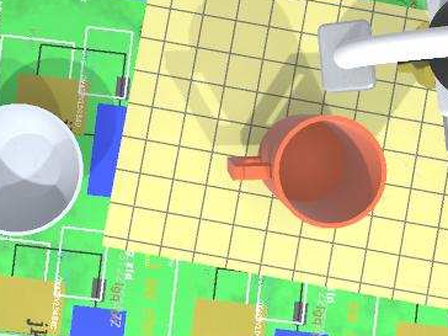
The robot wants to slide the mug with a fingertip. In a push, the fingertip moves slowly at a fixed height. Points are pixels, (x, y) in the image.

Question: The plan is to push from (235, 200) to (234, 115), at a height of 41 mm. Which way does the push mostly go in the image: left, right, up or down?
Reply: up

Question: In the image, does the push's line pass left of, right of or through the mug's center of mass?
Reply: Left of it

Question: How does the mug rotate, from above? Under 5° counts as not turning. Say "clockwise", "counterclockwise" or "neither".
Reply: clockwise
